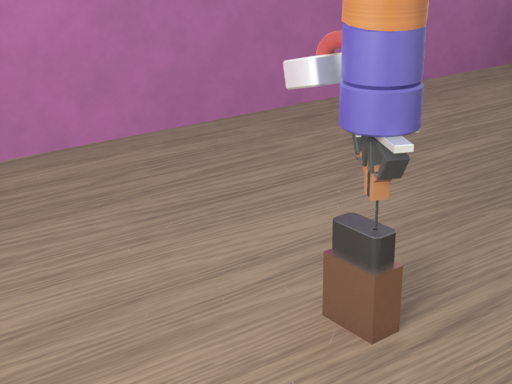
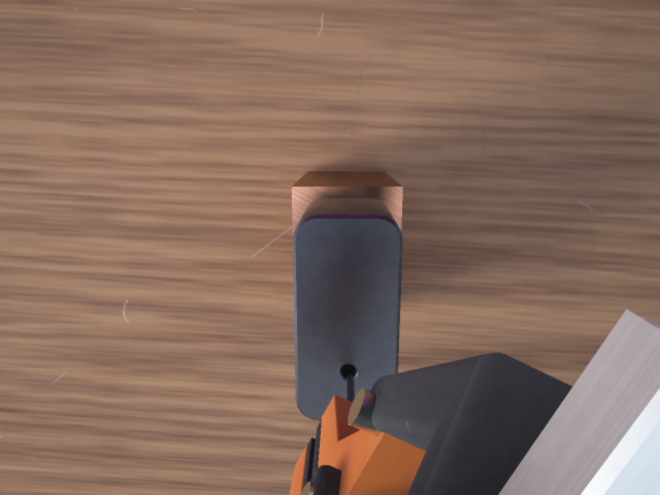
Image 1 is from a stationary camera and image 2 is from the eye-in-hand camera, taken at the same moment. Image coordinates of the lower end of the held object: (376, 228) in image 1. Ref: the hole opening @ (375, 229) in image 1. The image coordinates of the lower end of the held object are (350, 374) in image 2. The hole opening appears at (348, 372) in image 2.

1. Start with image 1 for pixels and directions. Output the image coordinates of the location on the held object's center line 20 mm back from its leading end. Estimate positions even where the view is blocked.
(377, 205)
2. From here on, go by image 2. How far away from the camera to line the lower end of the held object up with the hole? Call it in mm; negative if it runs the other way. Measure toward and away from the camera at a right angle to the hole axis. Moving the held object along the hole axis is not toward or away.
-0.4
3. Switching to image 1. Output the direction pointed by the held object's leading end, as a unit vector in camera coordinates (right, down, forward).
[0.02, 0.93, 0.36]
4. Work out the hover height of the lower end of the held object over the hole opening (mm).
0.2 mm
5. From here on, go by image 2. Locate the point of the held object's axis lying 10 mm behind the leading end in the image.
(350, 396)
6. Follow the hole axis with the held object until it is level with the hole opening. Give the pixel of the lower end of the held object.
(350, 373)
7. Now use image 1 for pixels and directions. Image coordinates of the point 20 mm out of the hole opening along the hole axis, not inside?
(376, 205)
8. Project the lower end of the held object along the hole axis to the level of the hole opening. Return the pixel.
(376, 229)
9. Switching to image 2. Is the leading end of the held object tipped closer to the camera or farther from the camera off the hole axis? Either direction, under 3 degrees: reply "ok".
ok
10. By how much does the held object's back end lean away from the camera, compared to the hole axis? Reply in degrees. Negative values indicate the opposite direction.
0.1
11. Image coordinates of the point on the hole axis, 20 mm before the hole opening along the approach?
(349, 420)
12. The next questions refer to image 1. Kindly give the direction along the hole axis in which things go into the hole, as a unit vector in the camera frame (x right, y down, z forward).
[0.02, 0.93, 0.36]
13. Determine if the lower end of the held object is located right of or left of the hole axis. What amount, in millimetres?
right, 0.5 mm
